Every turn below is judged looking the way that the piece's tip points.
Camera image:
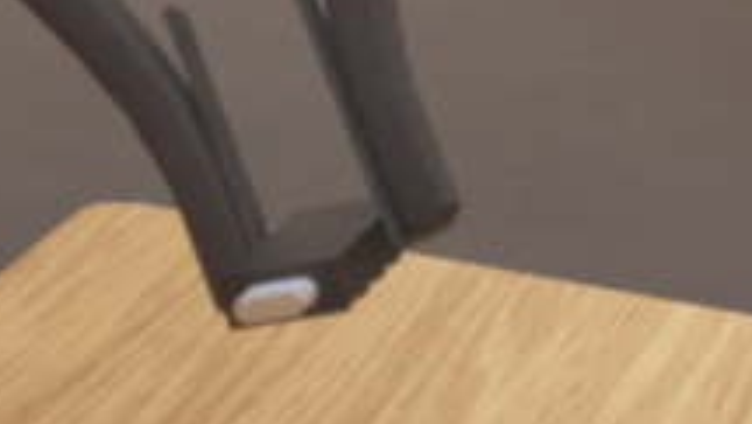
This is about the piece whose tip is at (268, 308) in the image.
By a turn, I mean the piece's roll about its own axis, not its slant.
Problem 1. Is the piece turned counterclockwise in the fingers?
Yes

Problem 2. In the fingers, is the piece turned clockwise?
No
